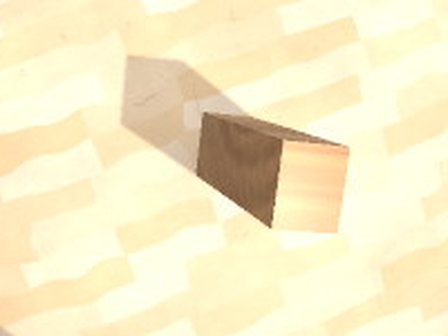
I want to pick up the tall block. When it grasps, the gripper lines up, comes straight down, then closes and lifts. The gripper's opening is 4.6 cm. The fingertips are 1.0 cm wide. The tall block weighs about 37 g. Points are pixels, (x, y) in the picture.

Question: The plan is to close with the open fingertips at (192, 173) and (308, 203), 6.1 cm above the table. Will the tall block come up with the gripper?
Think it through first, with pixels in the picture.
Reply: Way in: clear.
The fingers overlap it by 3.6 cm from their tips.
Width at the pads: 2.4 cm
Once gripped, the pads press on it head-on.
Weight: about 37 g
Center of mass: (260, 163), 1.0 cm horizontally from the middle of where it's gripped
The pads can hold that.
Answer: Yes.
